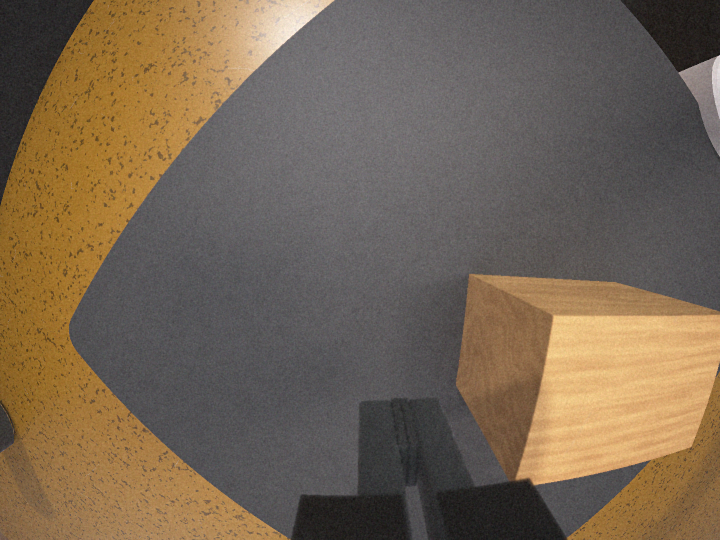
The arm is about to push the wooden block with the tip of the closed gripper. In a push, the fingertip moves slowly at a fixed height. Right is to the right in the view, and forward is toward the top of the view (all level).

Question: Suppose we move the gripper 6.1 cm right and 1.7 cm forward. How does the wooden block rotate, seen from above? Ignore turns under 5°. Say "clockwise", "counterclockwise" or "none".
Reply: clockwise

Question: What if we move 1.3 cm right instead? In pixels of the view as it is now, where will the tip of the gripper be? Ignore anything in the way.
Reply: (440, 414)

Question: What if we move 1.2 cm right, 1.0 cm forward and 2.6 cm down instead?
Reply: (426, 356)

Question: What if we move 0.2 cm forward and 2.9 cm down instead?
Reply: (392, 373)

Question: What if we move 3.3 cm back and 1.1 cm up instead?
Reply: (396, 514)

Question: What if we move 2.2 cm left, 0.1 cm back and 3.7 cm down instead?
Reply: (335, 372)

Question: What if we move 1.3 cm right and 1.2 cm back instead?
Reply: (438, 445)

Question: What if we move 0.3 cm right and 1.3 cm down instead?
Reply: (404, 397)

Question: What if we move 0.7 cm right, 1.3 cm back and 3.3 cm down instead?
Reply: (407, 403)
